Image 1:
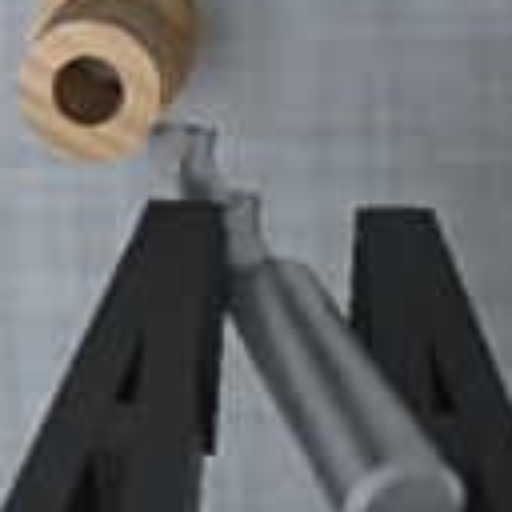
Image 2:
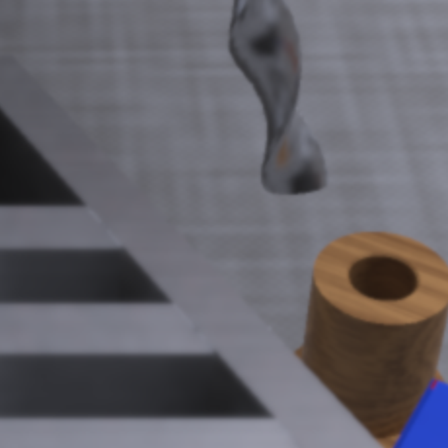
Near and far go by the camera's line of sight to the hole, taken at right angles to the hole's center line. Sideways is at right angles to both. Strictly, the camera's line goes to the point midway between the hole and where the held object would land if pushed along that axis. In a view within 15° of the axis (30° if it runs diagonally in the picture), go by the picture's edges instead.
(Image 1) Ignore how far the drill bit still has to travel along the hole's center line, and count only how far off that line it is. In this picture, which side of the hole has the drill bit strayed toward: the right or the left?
It has strayed toward the right.

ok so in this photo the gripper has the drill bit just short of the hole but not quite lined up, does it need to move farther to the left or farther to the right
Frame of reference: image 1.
farther to the left

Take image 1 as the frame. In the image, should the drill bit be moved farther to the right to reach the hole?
No

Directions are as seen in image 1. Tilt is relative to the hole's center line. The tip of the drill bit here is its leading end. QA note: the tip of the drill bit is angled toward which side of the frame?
Left

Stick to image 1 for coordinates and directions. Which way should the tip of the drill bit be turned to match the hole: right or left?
Right
